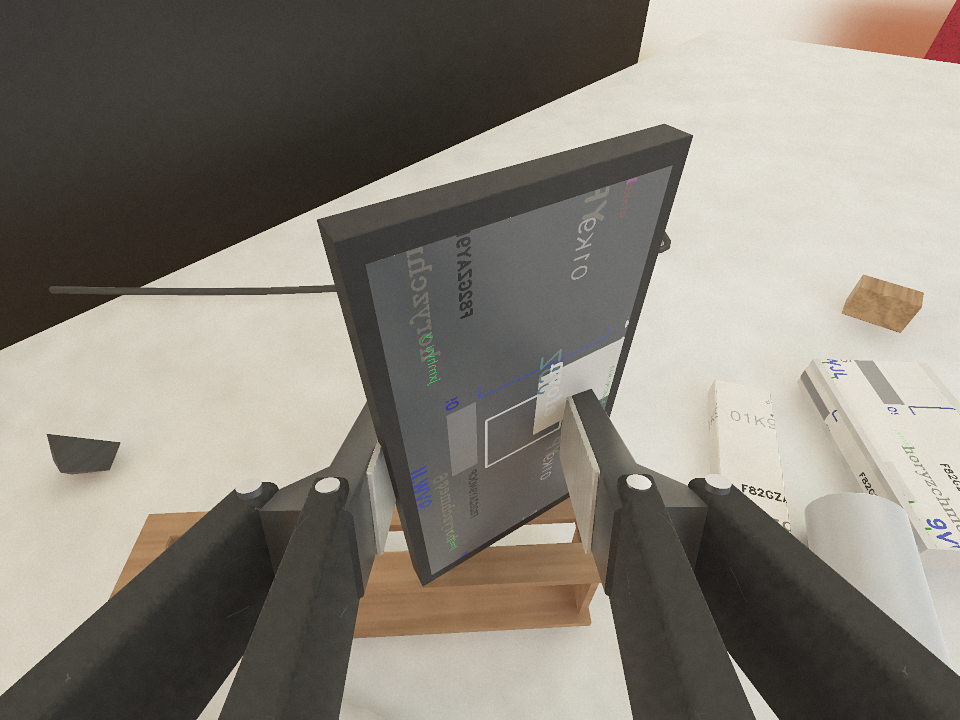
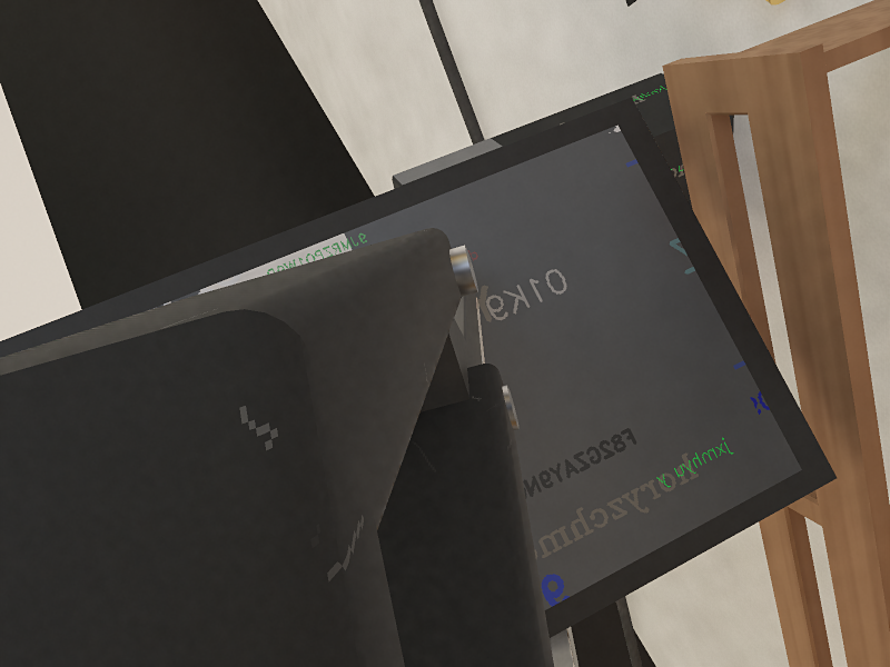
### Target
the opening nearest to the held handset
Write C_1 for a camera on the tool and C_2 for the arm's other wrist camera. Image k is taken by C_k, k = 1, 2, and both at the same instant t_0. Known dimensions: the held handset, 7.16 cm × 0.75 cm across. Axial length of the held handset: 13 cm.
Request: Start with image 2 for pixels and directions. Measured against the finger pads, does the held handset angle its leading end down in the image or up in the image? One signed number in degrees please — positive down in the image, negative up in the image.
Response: 0
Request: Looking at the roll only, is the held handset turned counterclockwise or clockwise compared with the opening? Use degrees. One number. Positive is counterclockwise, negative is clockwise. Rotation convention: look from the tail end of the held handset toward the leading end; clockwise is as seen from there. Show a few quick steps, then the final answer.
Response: Across its leading end, its midline runs from (624, 107) to (824, 479)
Matched to the opening, that would run from (677, 78) to (757, 463)
So it's rolled about 29° counterclockwise
=> +29
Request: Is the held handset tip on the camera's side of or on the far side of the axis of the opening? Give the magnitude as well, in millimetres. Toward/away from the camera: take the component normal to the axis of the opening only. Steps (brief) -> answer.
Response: Image 2: leading end at (720, 286), opening at (764, 319)
Image 1: leading end at (506, 523), opening at (481, 534)
Let g be the gap along the axis, d the offset away from image 2's camera, and s the offset downward in image 2
s ≈ -8.4 mm
In image 2 it looks 3.7 mm out along the axis: 0.84 g + 0.55 d + 0.02 s = 3.7
In image 1 it looks 3.3 mm out along the axis: 0.42 g + 0.79 d - 0.44 s = 3.3
Solving: g = 7.6 mm, d = -4.5 mm
=> Camera's side, 4.5 mm
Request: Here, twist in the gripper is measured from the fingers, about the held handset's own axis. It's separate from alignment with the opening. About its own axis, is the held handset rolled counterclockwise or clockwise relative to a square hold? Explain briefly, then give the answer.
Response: Across its leading end, its midline runs from (624, 107) to (824, 479)
Square in the fingers, that would run from (683, 78) to (751, 460)
So it's rolled about 31° counterclockwise
=> Counterclockwise
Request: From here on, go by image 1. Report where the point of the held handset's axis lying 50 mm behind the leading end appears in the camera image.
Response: (512, 444)
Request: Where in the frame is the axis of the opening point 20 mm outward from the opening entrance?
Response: (480, 508)
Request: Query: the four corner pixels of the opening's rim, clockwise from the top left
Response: (383, 527), (576, 517), (580, 541), (381, 551)
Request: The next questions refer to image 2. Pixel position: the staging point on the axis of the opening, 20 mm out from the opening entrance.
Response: (671, 365)
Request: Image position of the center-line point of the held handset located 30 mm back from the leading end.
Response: (570, 356)
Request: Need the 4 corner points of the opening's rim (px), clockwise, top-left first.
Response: (708, 116), (745, 116), (815, 501), (780, 482)
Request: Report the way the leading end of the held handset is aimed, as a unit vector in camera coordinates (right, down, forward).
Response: [0.89, -0.39, 0.24]
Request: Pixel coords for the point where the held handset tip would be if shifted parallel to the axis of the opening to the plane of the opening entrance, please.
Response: (755, 270)
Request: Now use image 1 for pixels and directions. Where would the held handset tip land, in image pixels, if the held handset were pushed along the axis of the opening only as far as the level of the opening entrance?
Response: (506, 532)
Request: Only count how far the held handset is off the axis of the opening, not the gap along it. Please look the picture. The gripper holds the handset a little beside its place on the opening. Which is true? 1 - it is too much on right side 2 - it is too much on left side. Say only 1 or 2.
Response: 1
